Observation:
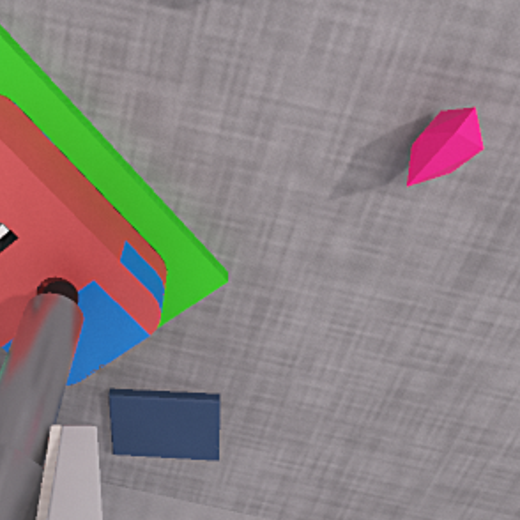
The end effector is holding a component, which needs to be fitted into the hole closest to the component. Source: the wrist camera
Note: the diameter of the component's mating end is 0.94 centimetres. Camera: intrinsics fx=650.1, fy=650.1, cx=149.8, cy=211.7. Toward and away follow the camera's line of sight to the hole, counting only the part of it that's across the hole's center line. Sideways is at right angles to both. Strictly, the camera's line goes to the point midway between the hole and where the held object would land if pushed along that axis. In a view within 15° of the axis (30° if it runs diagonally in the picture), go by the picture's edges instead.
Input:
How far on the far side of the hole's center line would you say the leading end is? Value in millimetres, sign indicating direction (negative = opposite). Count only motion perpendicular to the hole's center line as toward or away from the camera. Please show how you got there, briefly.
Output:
Leading end at (61, 294), hole at (57, 295)
Gap along the axis ≈ 2.0 mm
Pushed straight in, it lands at (62, 290)
Its miss has a component of 6.9 px to the near side
Scale that way ≈ 3.19 px/mm
Offset = 6.9 / 3.19 = 2.2 mm
Answer: -2.2

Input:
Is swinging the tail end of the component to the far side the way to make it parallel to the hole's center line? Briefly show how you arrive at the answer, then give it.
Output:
Leading end at (61, 294)
30 mm back along its center line: (30, 387)
If it were straight, that would be at (29, 372)
The difference has a component of 14.1 px to the far side
At about 3.54 px/mm, that's 14.1 / 3.54 = 4.0 mm
Its tail end leans asin(4.0 / 30) = 8° that way, so its leading end points to the near side
Answer: no

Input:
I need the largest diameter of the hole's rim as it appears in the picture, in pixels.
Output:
41 px

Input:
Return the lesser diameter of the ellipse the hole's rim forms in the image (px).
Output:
34 px

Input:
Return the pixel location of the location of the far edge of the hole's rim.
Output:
(51, 311)

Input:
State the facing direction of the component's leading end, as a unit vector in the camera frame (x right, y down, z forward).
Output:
[0.11, -0.56, 0.82]
